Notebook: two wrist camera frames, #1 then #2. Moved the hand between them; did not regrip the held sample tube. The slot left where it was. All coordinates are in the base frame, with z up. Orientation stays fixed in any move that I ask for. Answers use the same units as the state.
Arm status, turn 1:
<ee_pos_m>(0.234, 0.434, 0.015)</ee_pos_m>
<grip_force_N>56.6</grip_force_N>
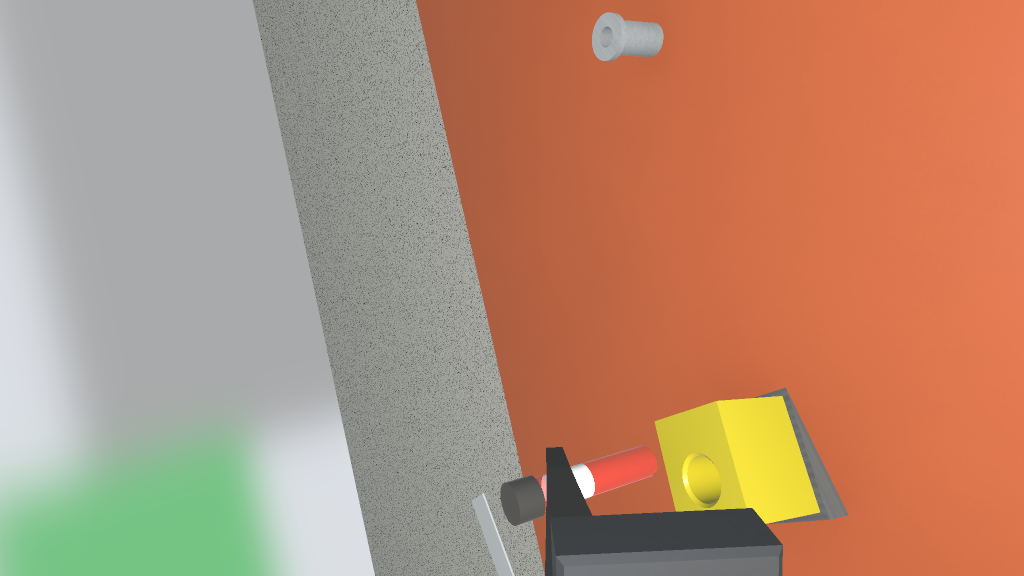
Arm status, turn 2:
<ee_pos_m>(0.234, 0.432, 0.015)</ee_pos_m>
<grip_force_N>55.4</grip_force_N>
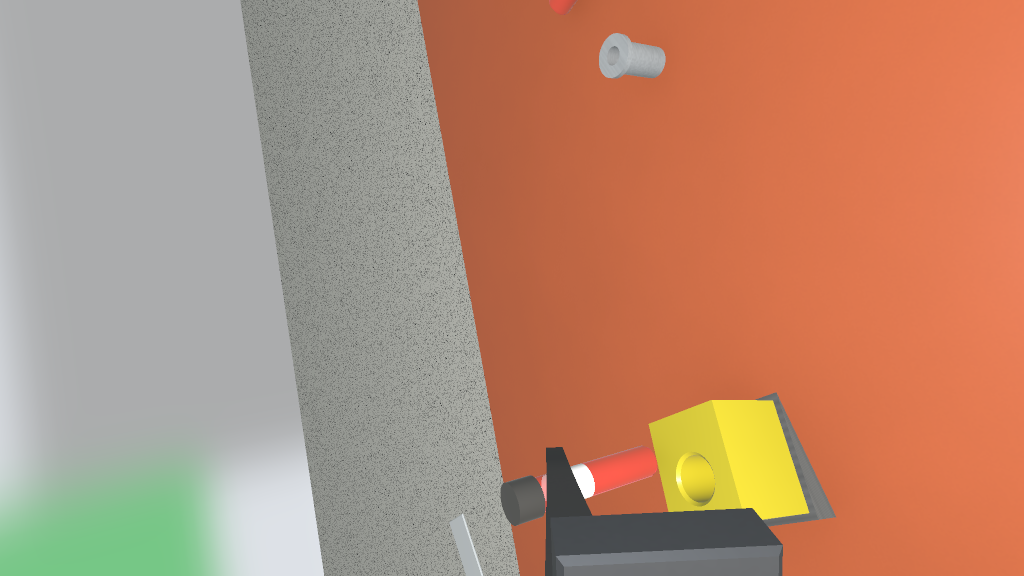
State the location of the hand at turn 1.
(0.234, 0.434, 0.015)

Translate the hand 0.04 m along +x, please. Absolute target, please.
(0.274, 0.432, 0.015)
